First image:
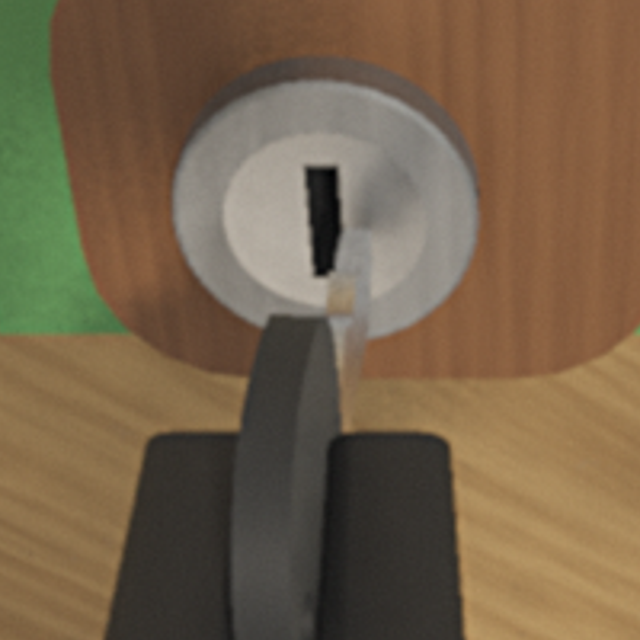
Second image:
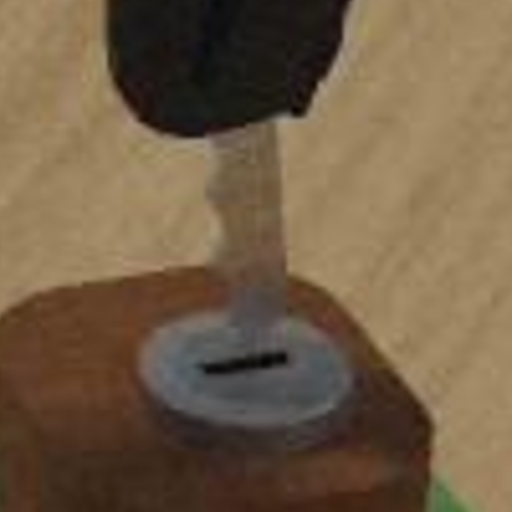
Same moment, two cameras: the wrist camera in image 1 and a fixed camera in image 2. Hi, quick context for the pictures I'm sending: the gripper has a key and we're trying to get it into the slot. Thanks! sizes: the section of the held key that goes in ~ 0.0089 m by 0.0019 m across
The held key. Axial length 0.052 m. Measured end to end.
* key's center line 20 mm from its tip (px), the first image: (331, 379)
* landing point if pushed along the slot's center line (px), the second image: (246, 350)
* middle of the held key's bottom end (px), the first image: (359, 246)
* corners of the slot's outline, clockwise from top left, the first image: (302, 164), (339, 164), (346, 277), (312, 277)
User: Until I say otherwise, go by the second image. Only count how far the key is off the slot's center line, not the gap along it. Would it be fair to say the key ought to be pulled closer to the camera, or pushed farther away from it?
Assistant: pulled
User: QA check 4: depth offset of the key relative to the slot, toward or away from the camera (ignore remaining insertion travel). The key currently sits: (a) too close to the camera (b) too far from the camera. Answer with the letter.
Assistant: b
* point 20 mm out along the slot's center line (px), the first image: (304, 388)
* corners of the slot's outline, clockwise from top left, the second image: (197, 365), (283, 351), (293, 364), (207, 378)
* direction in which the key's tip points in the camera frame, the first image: [0.03, -0.56, 0.83]
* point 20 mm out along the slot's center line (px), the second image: (258, 198)
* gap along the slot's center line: 1.4 mm
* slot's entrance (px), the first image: (325, 222)
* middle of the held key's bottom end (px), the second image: (247, 339)
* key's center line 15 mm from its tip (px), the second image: (239, 221)
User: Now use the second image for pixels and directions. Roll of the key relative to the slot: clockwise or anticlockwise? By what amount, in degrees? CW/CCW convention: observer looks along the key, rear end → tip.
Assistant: 0°
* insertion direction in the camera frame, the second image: [-0.05, 0.88, 0.48]
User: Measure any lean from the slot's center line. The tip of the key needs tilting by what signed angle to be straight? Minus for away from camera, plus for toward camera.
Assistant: +5°
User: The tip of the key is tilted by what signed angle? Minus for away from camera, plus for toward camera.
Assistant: -5°
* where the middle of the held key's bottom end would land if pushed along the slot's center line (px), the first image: (360, 235)
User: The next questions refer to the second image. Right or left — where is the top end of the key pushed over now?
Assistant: It is pushed over to the left.
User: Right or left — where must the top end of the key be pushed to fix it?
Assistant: It must be pushed to the right.
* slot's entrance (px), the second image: (245, 364)
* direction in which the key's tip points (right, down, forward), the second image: [0.07, 0.84, 0.55]
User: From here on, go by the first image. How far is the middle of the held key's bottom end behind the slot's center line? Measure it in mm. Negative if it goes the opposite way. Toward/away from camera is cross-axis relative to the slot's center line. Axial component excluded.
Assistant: 0.7
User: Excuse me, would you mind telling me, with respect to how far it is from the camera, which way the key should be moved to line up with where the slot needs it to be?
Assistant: Nearer the camera
